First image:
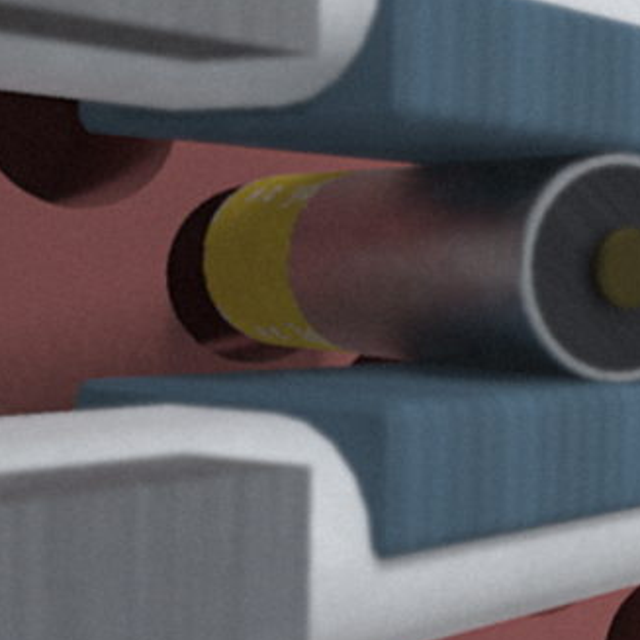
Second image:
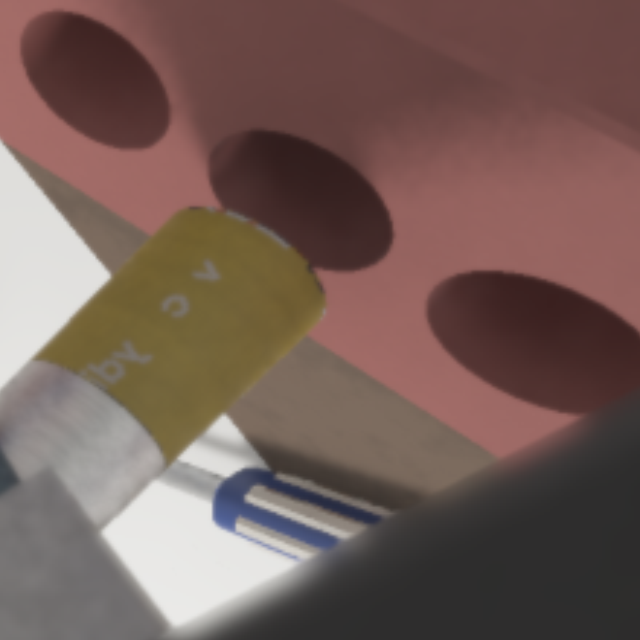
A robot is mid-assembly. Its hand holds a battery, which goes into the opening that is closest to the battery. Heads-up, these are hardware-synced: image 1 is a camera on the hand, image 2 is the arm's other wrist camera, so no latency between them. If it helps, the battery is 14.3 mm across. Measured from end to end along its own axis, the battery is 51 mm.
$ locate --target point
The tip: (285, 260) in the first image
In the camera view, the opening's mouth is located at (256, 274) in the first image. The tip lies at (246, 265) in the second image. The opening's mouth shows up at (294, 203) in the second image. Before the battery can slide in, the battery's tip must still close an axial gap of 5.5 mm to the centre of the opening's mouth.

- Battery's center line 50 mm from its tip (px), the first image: (623, 268)
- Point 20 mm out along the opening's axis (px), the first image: (355, 281)
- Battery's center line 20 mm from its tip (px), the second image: (64, 444)
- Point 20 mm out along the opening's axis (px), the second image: (111, 386)
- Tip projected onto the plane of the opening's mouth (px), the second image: (297, 214)
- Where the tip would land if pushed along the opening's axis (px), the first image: (261, 259)

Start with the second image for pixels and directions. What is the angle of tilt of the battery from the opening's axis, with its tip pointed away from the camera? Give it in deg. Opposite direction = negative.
-1

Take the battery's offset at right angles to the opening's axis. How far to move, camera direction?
1.1 mm toward the camera.

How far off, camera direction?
1.1 mm too far from the camera.

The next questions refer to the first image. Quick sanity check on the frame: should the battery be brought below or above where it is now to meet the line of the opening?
Below

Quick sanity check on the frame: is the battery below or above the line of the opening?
Above

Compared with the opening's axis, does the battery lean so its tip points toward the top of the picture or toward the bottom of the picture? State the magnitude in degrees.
Down, 1°
